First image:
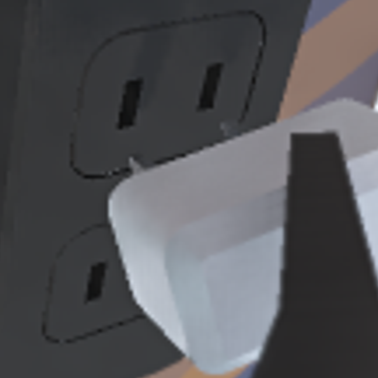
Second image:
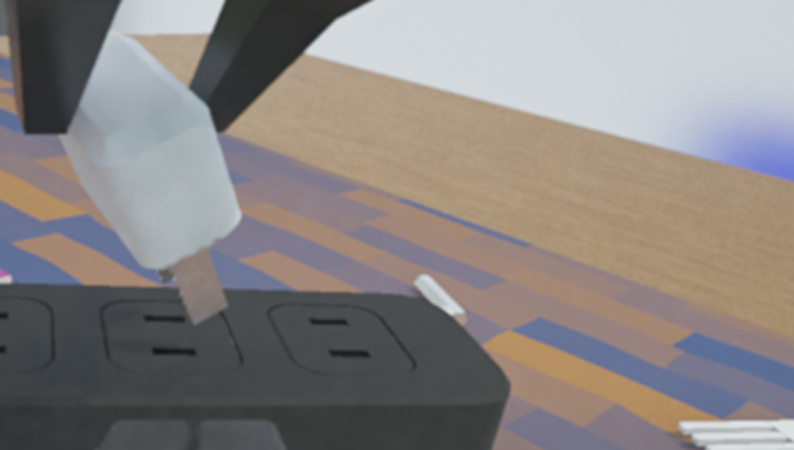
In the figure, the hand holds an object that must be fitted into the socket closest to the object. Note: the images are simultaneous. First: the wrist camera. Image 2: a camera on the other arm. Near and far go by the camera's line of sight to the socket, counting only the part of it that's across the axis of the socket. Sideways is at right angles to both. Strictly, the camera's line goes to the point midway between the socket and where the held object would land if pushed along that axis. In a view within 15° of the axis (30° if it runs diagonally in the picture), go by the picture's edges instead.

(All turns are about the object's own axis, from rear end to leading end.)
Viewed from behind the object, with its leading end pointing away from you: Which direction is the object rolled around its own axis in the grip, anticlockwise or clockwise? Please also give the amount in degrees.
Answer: clockwise, 2.5°
